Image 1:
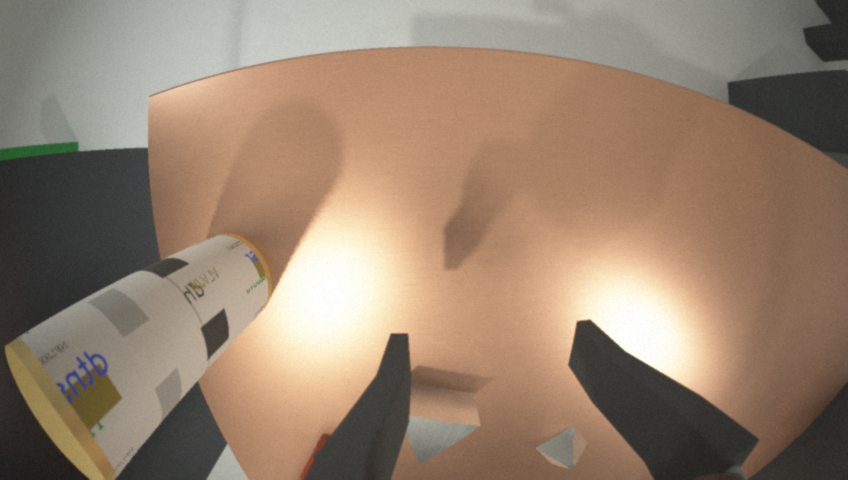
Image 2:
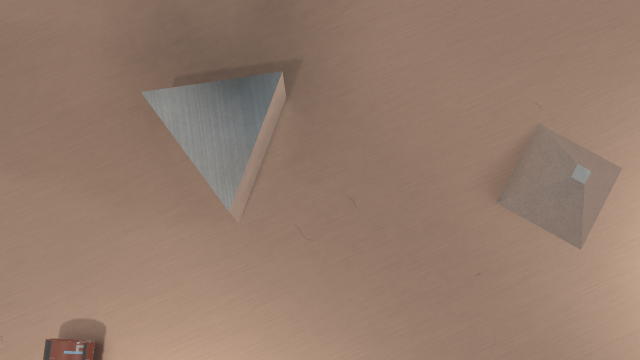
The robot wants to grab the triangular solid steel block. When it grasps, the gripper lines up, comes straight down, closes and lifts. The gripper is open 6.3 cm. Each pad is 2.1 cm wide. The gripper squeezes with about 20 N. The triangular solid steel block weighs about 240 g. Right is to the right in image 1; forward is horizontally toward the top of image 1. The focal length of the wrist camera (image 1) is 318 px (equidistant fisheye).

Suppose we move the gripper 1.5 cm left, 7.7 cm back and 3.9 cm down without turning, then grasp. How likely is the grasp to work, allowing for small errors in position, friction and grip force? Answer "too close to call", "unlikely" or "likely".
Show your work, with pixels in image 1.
Open fingertips: [390, 421] and [495, 416]
Their height above the table: 1.6 cm
Way in: clear.
The fingers overlap it by 1.3 cm from their tips.
Width at the pads: 4.2 cm
Once gripped, the pads press on it about 5° from head-on.
Weight: about 240 g
Center of mass: [432, 419], 0.5 cm horizontally from the middle of where it's gripped
The pads can hold that.
Answer: likely

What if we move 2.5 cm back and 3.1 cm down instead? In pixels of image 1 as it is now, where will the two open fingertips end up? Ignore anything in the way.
[413, 362] and [538, 354]

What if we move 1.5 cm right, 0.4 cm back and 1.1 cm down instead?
[449, 348] and [590, 334]

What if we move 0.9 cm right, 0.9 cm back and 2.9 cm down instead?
[431, 337] and [561, 327]

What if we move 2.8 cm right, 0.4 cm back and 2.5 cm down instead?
[474, 330] and [598, 318]
